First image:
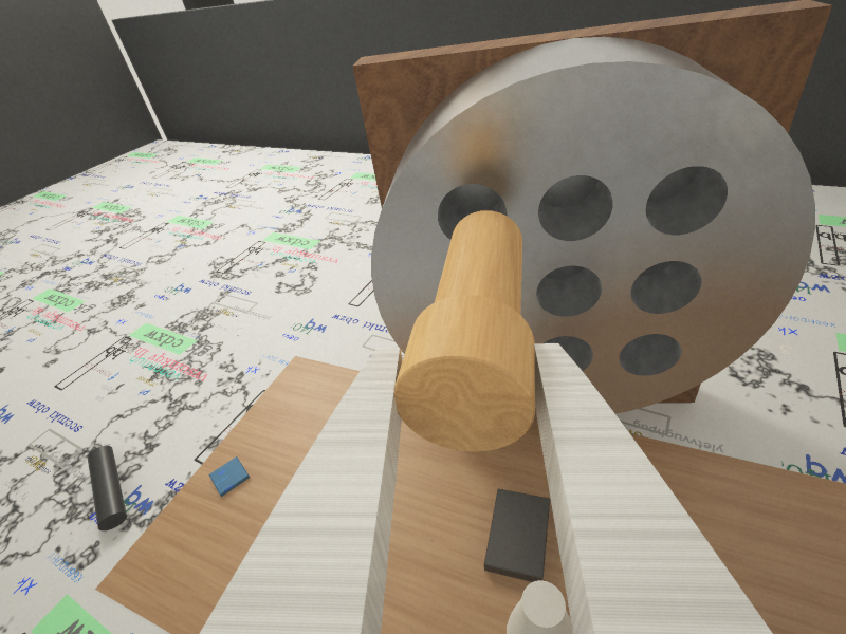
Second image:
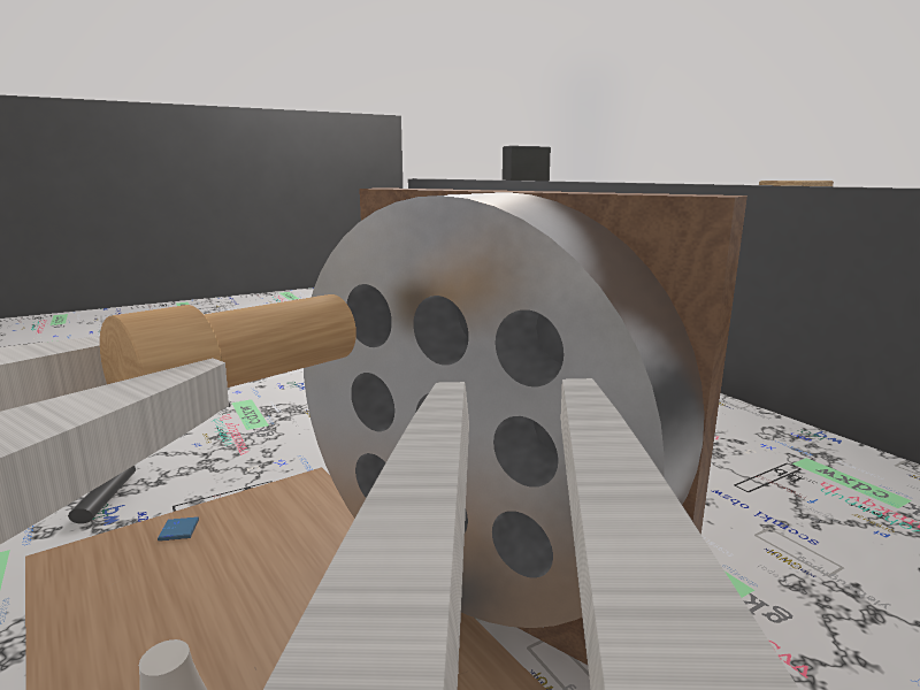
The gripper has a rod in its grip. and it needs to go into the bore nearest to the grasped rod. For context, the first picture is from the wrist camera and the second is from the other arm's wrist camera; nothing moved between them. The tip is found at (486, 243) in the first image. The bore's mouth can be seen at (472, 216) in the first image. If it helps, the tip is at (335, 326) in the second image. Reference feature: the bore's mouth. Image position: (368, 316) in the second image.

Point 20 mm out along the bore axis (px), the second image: (335, 324)

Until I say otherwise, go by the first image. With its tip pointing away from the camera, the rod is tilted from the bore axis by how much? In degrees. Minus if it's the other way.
1

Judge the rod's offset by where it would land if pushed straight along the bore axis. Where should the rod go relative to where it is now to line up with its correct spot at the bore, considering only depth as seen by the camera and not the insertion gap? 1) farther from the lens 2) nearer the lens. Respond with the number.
1
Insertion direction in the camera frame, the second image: [0.61, -0.23, 0.76]
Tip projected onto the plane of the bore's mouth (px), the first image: (486, 212)
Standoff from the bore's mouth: 25.4 mm
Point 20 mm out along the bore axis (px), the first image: (470, 240)
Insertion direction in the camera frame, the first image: [0.11, -0.64, 0.76]
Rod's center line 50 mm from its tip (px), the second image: (222, 350)
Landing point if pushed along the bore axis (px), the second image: (378, 315)
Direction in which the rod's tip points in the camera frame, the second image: [0.66, -0.19, 0.73]
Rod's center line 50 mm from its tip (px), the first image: (474, 324)

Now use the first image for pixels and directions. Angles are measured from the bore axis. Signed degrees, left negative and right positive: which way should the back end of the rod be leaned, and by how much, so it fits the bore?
+4°

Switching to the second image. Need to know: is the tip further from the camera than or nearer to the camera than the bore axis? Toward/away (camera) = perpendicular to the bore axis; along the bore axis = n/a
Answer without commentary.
Nearer

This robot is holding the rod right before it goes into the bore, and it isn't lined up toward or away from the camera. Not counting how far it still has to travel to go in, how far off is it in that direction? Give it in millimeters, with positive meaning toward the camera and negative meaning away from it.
+6.6 mm
